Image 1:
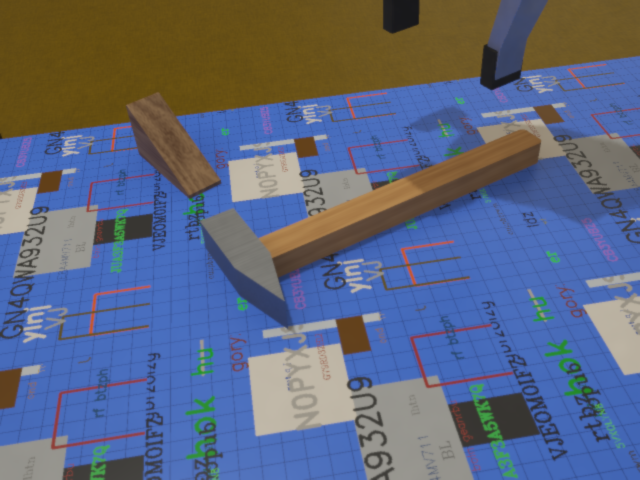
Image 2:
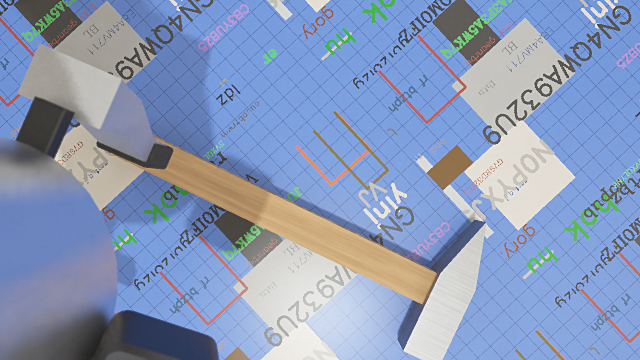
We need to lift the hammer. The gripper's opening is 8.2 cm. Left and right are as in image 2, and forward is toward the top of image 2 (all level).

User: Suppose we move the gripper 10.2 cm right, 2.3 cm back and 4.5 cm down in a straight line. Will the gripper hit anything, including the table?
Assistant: No
